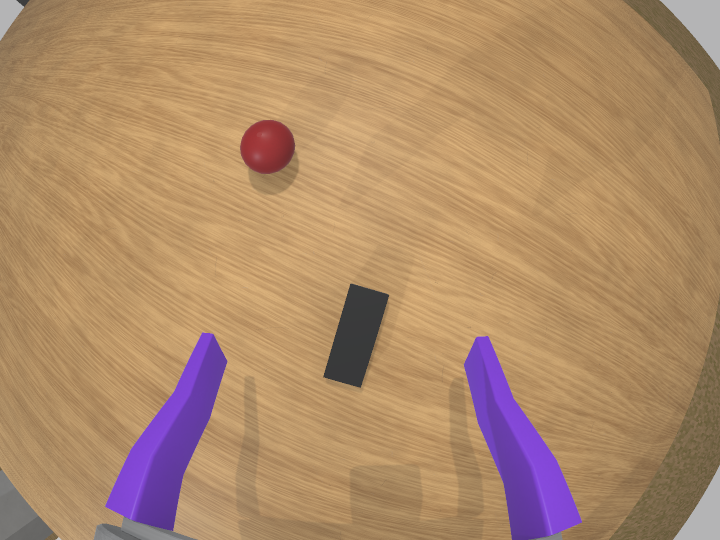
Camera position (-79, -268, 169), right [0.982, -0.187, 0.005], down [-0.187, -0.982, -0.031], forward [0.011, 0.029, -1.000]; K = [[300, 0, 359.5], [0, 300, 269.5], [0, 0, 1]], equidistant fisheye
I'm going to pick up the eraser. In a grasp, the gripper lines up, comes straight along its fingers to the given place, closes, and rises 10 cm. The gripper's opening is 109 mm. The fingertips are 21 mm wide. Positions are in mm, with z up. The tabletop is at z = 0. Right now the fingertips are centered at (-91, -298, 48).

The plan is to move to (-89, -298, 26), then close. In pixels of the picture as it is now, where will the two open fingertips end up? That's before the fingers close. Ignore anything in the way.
(242, 339) and (457, 341)

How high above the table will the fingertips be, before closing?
26 mm

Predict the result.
The fingers miss it, and close on air.

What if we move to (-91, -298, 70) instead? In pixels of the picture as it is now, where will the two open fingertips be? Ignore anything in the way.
(197, 360) and (489, 365)

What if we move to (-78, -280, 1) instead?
(268, 297) and (455, 298)

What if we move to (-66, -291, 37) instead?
(275, 321) and (506, 320)

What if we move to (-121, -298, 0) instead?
(212, 337) and (390, 344)

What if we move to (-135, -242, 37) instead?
(144, 247) and (344, 244)

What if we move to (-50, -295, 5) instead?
(319, 315) and (504, 313)

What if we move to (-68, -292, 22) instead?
(280, 319) and (489, 318)

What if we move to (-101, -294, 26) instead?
(221, 335) and (434, 339)
